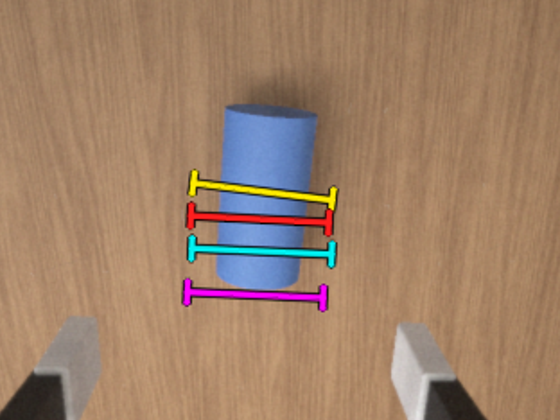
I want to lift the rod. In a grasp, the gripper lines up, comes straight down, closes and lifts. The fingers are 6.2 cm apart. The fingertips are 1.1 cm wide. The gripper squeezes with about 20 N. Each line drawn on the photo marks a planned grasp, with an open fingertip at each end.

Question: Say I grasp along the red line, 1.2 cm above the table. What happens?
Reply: It's held firmly, and lifts cleanly.
